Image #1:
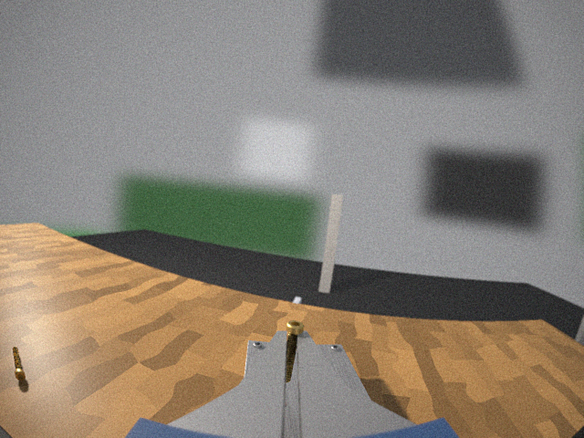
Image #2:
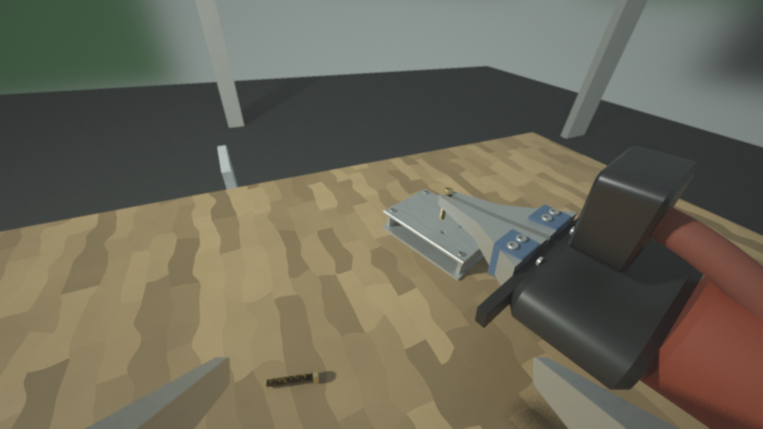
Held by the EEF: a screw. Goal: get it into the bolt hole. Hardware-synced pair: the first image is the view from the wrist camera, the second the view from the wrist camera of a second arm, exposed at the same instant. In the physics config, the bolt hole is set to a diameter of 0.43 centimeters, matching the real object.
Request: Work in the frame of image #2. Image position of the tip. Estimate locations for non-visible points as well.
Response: [441, 218]
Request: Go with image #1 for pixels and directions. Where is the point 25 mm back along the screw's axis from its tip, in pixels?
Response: [295, 327]
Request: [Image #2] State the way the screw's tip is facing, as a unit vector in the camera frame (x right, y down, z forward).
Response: [-0.06, 0.81, 0.59]
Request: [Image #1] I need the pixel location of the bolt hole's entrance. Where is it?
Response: [282, 403]
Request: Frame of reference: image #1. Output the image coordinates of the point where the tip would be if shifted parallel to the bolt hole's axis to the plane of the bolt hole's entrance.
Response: [282, 397]
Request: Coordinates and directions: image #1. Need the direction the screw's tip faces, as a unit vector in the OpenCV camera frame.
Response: [-0.14, 0.99, 0.05]
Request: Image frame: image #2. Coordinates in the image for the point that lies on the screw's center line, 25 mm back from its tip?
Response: [448, 190]
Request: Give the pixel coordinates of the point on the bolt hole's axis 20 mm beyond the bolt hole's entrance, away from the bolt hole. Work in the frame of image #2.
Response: [447, 211]
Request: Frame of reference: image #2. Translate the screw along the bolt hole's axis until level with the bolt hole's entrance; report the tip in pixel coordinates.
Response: [439, 229]
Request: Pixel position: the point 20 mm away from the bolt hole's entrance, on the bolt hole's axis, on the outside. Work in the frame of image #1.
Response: [288, 367]
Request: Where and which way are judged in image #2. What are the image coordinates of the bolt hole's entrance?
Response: [443, 231]
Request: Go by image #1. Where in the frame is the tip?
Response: [285, 379]
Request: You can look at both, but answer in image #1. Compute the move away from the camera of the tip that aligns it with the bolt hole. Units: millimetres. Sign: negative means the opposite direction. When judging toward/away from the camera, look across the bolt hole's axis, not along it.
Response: -3.7
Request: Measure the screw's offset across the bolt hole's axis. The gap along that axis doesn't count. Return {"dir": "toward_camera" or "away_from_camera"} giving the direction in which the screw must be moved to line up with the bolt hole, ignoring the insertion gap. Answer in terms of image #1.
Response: {"dir": "toward_camera"}
